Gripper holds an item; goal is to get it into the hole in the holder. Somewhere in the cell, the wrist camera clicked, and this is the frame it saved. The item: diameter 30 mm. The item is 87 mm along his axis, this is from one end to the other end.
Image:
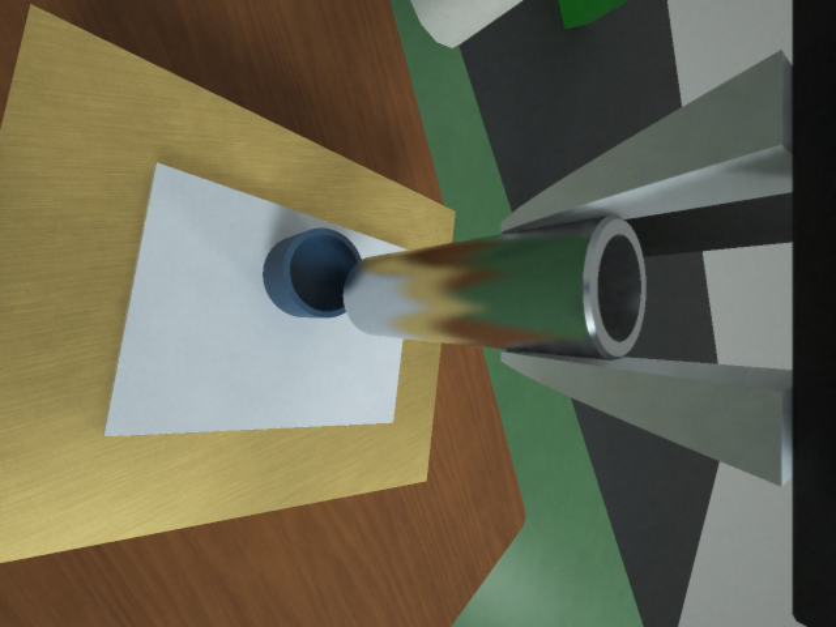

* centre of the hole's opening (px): x=327, y=273
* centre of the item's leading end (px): x=378, y=295
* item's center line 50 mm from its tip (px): x=482, y=292
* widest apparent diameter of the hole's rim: 78 px
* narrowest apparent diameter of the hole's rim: 68 px
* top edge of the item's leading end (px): x=374, y=256
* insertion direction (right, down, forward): [-0.67, 0.00, 0.75]
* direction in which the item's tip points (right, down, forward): [-0.66, -0.02, 0.75]
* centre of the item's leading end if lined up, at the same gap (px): x=353, y=268
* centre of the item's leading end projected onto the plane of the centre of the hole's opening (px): x=350, y=297
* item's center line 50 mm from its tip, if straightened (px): x=483, y=289
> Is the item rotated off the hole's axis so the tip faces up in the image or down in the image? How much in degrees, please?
up, 1 degree
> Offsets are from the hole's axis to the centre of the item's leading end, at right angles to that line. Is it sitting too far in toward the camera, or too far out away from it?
Too far out away from it
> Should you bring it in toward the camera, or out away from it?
In toward the camera
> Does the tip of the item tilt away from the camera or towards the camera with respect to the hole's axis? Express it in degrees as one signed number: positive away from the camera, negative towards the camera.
1
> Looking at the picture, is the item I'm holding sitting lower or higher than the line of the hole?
lower
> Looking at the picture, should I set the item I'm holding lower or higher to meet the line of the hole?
higher
